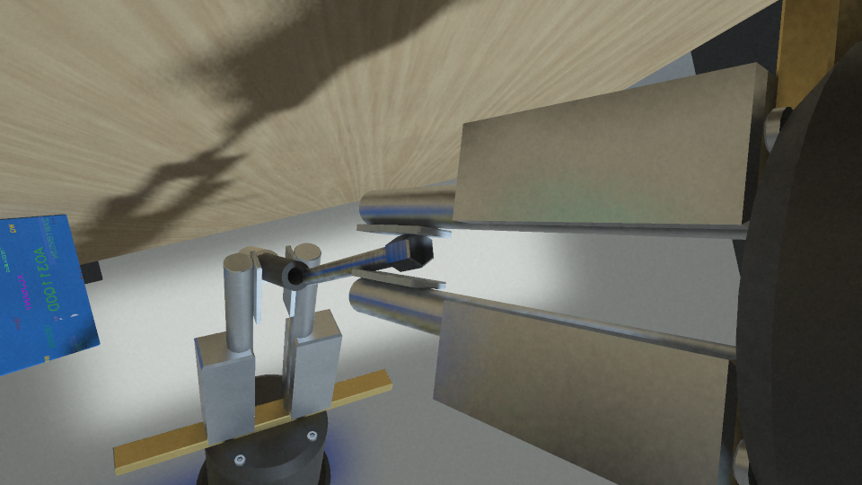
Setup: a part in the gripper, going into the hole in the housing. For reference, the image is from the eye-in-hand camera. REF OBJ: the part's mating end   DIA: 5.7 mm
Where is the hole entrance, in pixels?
[296, 276]

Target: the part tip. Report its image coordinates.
[309, 276]

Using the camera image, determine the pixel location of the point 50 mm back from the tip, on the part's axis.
[390, 256]

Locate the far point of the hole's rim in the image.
[304, 278]

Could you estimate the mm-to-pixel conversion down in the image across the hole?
3.0

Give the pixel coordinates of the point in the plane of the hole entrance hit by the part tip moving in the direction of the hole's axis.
[305, 275]

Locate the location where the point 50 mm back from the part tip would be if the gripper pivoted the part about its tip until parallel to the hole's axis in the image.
[386, 299]

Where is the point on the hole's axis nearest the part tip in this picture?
[300, 277]

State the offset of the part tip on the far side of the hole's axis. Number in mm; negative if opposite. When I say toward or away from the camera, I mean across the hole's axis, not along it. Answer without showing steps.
+3

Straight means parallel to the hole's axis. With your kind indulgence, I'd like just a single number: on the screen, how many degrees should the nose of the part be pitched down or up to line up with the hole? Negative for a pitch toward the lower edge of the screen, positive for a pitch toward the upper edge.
+13°

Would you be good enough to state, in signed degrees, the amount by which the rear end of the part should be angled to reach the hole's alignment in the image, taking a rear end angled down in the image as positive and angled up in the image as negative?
+13°
